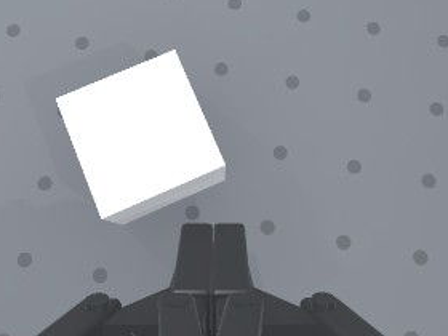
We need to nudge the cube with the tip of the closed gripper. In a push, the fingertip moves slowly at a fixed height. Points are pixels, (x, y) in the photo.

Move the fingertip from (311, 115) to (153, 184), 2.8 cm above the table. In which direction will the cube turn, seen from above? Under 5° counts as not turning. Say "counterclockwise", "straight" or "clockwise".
clockwise
